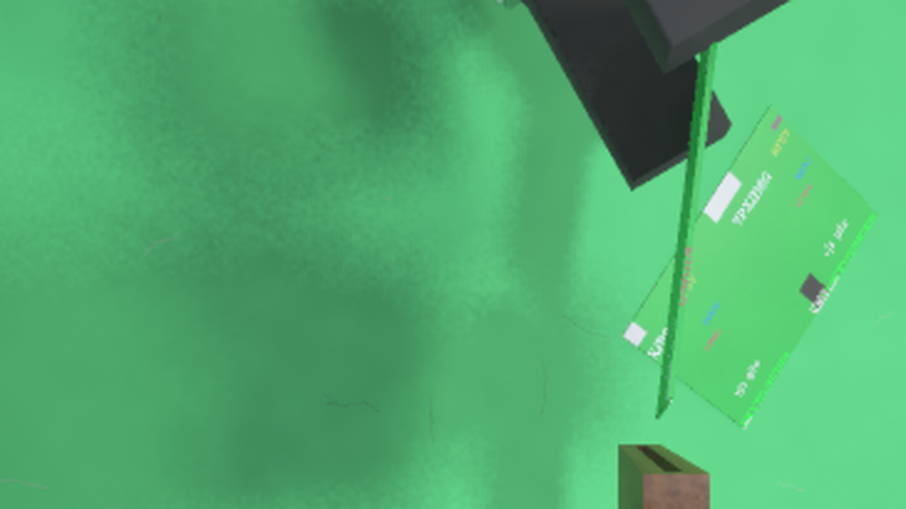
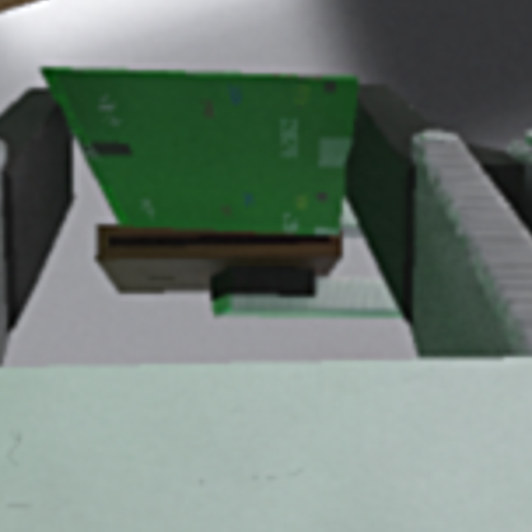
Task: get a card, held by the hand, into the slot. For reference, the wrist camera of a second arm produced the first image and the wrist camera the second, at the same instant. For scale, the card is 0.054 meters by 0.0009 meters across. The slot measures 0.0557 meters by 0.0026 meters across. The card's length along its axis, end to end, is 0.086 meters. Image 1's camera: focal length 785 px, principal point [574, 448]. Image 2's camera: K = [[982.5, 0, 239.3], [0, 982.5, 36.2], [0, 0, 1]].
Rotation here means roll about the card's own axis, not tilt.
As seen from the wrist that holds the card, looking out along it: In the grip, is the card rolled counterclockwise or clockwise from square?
clockwise
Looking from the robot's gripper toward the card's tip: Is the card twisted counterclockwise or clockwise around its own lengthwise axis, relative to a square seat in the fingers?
clockwise
